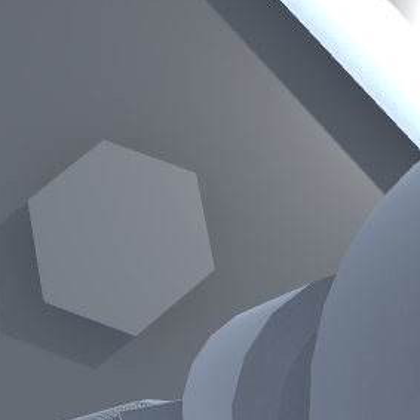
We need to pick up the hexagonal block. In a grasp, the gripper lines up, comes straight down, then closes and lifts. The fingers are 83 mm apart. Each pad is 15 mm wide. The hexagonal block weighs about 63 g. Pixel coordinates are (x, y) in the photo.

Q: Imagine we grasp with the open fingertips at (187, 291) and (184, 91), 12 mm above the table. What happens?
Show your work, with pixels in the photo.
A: Way in: a finger hits the hexagonal block at (176, 301).
Answer: A finger hits the hexagonal block on the way in.
